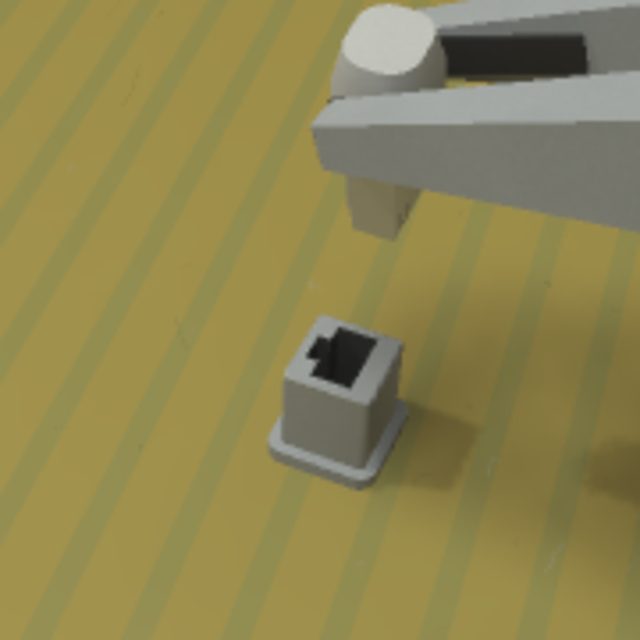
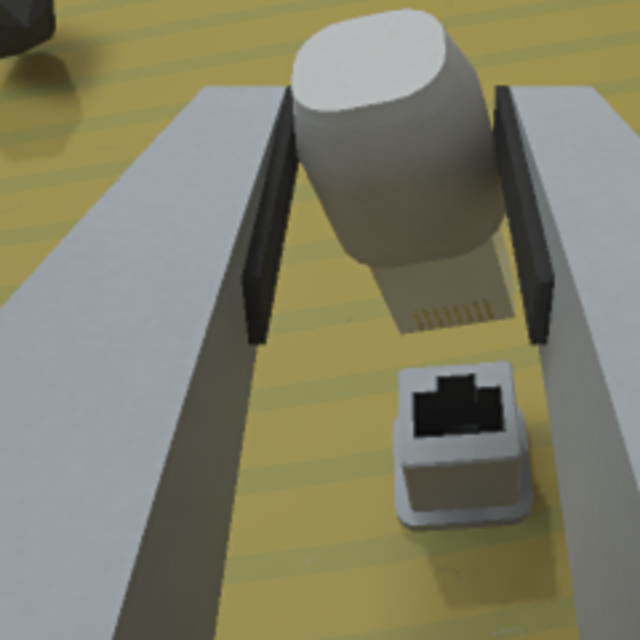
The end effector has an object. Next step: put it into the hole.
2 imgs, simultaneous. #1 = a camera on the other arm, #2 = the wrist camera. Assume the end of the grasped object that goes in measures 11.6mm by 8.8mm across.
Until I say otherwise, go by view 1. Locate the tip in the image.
x=388, y=207

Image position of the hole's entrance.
x=344, y=357

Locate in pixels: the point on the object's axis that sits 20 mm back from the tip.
x=388, y=110

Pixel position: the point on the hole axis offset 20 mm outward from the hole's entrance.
x=352, y=265

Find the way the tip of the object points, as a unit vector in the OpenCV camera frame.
[0.04, 0.58, 0.82]

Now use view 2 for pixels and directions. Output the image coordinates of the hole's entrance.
x=458, y=412

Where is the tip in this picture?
x=456, y=300

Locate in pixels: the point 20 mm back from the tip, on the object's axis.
x=408, y=170

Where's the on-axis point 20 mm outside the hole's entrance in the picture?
x=452, y=331

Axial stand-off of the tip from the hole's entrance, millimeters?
32.7 mm

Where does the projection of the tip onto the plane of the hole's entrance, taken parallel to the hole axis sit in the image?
x=465, y=442

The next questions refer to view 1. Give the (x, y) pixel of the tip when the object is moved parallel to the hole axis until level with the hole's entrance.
x=372, y=363

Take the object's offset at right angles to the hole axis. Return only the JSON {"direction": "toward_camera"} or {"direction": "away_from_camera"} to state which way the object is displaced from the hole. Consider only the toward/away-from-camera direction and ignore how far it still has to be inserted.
{"direction": "toward_camera"}

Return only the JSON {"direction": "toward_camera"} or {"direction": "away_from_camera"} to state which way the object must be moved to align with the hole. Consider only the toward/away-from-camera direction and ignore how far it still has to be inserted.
{"direction": "away_from_camera"}

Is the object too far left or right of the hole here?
right

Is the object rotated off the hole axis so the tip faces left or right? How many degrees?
3.9 degrees right

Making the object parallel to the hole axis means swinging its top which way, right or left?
Right

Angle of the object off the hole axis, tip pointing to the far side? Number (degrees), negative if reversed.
+8.9

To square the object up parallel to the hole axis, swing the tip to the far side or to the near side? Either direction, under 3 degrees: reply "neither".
Near side
